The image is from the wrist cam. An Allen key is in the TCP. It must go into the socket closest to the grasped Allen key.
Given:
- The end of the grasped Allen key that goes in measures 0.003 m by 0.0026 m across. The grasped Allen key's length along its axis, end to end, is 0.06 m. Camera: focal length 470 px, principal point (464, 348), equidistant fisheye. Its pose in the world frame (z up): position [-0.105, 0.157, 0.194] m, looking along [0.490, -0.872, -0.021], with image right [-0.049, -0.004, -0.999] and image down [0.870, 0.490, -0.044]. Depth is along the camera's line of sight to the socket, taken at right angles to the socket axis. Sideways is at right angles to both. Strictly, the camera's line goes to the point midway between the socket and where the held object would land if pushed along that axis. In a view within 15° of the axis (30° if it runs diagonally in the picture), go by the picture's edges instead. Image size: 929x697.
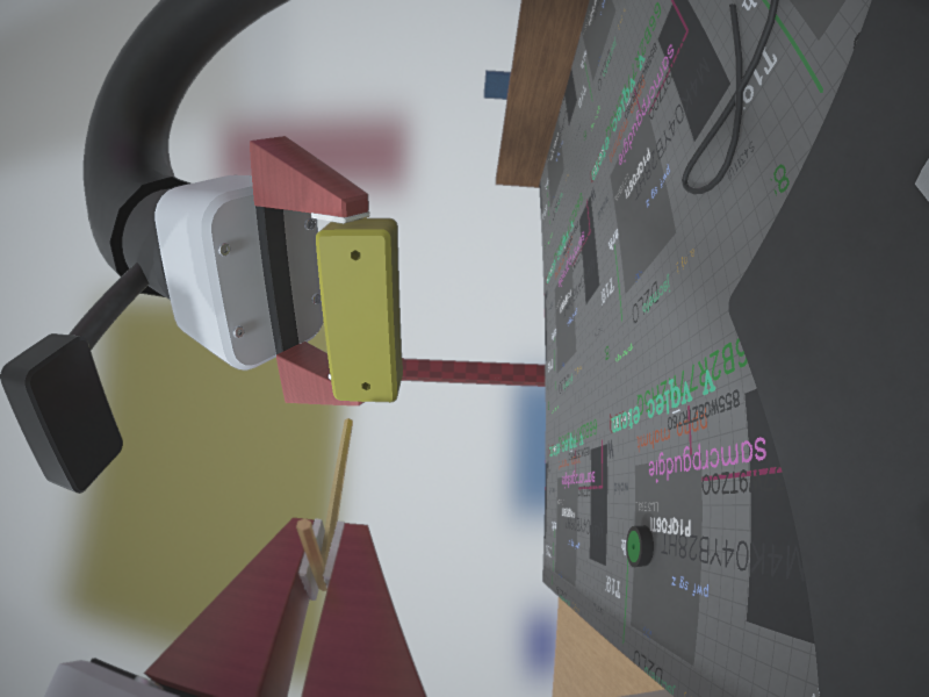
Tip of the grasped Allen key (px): (348, 421)
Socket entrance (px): (365, 386)
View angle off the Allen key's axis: 38.6°
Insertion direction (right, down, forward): [0.01, -0.48, 0.88]
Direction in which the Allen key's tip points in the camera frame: [-0.09, -0.48, 0.87]
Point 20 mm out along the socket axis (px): (353, 423)
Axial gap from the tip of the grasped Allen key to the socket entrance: 12 mm
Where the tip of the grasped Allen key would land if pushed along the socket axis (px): (356, 399)
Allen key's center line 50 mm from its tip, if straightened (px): (307, 548)
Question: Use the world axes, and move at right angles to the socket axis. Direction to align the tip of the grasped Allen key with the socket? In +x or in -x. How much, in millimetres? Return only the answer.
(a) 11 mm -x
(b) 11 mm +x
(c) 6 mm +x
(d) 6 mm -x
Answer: d
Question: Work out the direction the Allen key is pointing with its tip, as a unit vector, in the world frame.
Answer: [0.01, -1.00, 0.09]
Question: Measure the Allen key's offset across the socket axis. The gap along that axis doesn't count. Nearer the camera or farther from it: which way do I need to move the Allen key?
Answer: Nearer the camera.
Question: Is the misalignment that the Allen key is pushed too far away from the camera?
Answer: Yes
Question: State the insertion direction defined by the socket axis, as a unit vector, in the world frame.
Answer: [0.01, -1.00, -0.01]
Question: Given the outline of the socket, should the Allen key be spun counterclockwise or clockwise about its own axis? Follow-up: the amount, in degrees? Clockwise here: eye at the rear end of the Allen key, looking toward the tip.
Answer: Hard to tell from this view: somewhere between 4.0° clockwise and 32.0° counterclockwise. A closer look or another angle would help.
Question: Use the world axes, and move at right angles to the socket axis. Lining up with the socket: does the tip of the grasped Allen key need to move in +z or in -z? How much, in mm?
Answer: -z, 4 mm
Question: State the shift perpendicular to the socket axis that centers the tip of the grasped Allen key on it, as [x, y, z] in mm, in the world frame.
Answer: [-5.7, -0.1, -3.6]
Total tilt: 5.6°
